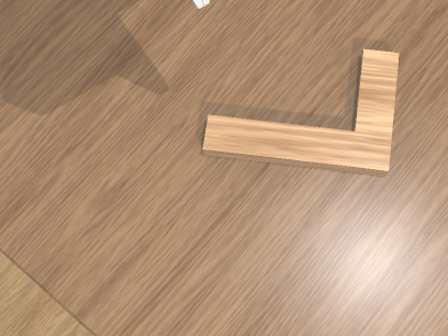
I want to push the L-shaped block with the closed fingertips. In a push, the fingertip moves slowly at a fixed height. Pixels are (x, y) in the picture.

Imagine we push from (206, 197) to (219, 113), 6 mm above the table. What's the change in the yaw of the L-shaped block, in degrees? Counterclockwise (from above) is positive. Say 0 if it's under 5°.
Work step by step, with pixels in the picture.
In the picture, it goes mostly up.
The center of mass is at (323, 129).
The push's line passes left of the center of mass.
Pushing up, left of the center of mass, turns it clockwise.
Answer: -22
